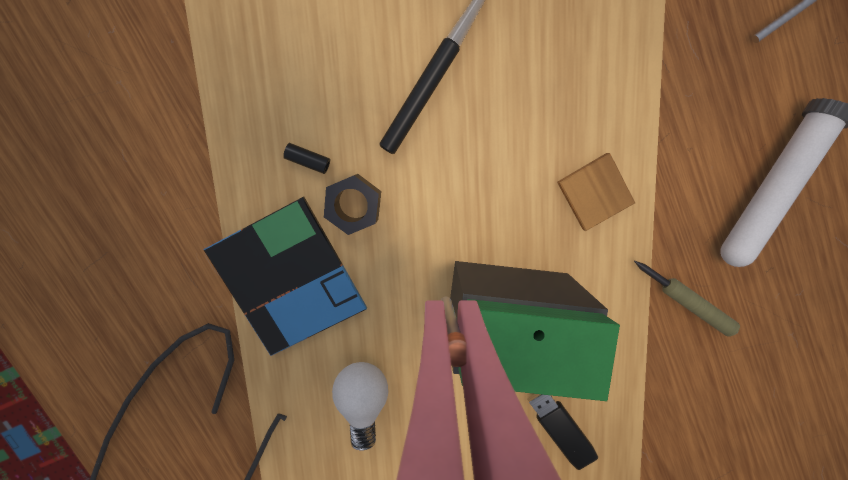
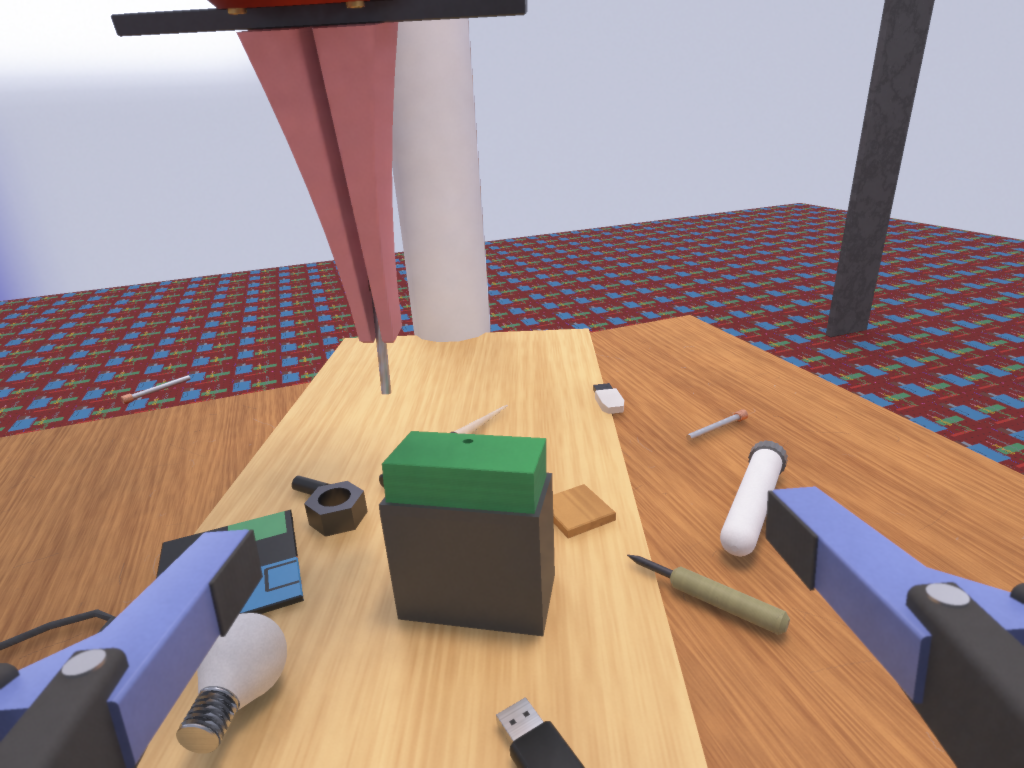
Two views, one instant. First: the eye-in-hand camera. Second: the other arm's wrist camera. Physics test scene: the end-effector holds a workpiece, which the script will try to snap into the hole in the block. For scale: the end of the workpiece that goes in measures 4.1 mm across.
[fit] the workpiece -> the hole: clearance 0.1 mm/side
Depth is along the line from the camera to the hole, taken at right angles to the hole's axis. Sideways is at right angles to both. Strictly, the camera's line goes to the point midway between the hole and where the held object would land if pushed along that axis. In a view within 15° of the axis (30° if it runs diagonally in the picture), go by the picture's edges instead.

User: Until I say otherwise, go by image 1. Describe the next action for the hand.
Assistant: Move the workpiece 23 mm right and 33 mm farther from the camera. Then push it straight in.
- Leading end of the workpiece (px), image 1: (445, 302)
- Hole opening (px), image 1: (538, 335)
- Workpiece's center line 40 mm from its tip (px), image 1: (454, 340)
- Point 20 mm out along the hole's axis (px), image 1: (554, 354)
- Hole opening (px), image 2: (468, 441)
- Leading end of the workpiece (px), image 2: (386, 393)
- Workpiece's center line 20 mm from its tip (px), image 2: (381, 346)
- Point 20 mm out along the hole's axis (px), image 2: (465, 393)
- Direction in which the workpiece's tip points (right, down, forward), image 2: [0.03, 0.95, 0.32]
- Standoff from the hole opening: 14 mm
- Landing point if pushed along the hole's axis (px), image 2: (389, 424)
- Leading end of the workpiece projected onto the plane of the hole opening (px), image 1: (443, 293)
